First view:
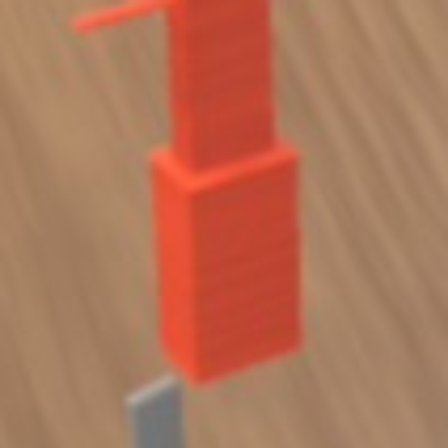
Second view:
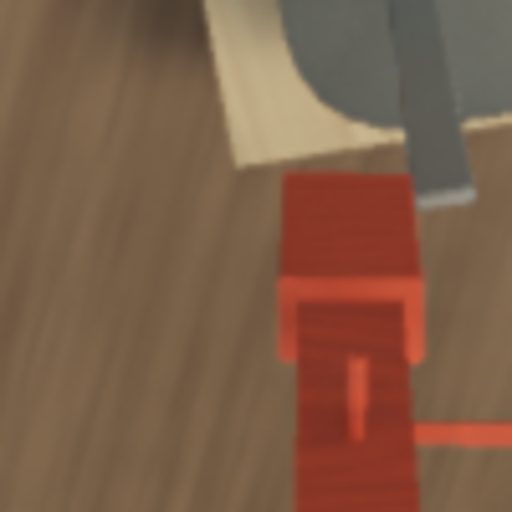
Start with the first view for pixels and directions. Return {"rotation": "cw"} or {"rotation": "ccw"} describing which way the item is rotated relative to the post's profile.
{"rotation": "cw"}
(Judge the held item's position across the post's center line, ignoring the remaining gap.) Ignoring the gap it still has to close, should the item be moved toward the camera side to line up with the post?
Yes
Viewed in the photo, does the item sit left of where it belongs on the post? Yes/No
No
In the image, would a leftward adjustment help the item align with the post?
Yes
